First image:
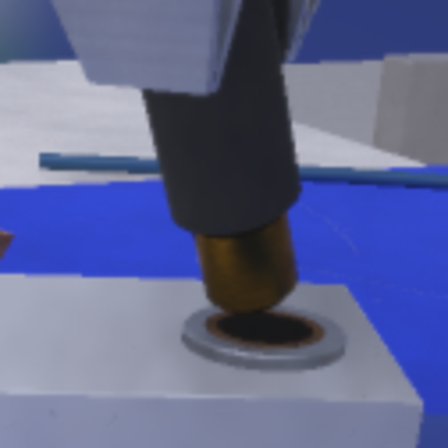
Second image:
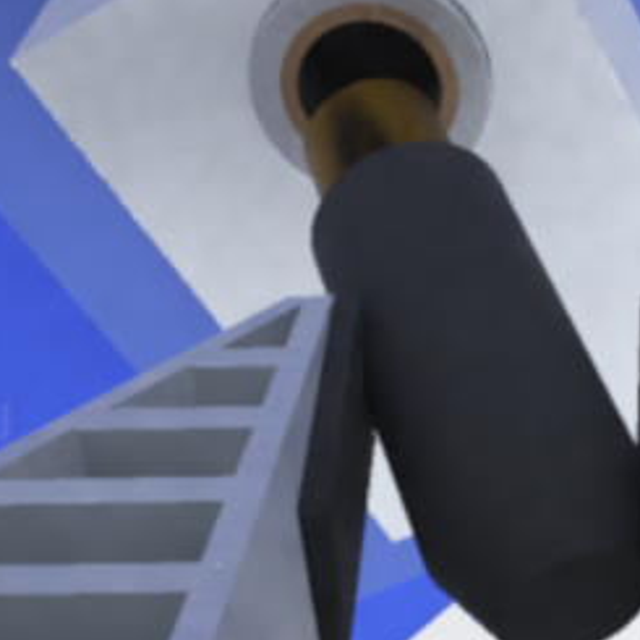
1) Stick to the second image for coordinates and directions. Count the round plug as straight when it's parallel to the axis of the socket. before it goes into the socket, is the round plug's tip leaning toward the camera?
yes

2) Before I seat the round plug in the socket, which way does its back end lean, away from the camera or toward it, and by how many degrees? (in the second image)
Away from the camera, by 4 degrees.

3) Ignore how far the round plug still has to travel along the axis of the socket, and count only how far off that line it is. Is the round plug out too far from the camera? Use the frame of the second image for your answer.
Yes

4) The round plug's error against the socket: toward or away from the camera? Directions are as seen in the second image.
Away

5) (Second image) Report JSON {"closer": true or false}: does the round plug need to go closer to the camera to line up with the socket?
{"closer": true}

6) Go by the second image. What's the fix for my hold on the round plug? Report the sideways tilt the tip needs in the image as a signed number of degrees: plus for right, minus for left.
20°

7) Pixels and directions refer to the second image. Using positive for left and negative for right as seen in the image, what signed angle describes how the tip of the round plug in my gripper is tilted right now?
20°

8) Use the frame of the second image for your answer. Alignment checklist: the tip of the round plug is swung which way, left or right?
left
